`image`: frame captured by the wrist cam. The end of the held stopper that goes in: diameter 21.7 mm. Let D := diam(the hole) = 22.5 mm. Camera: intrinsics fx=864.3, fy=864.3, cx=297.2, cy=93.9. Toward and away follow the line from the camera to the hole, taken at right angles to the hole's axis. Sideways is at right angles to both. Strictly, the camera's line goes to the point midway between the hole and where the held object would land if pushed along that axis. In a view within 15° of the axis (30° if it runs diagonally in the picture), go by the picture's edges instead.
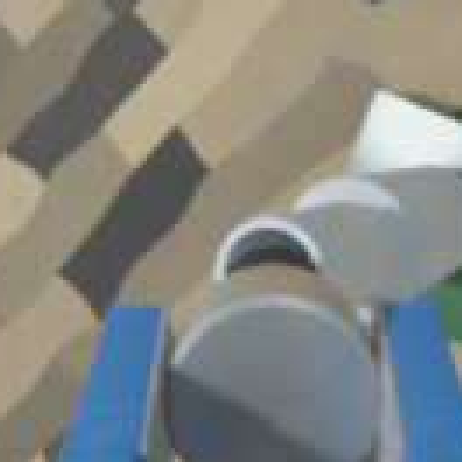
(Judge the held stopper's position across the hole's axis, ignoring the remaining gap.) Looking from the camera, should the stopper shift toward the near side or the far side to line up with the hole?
Far side

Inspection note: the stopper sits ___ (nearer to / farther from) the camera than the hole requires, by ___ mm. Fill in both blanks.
Nearer to, 9.2 mm

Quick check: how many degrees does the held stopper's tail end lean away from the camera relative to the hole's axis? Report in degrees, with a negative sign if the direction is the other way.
-20.0

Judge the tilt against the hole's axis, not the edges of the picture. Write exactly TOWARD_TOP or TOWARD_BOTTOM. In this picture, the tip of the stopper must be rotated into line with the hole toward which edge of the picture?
TOWARD_BOTTOM
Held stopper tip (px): (272,296)
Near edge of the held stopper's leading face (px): (318,272)
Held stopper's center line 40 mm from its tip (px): (273,386)
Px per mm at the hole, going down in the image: 4.7
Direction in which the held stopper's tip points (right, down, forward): [-0.03, -0.09, 1.00]
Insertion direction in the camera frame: [0.39, 0.04, 0.92]
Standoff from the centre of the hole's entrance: 20.2 mm
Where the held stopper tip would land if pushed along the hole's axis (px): (311,279)
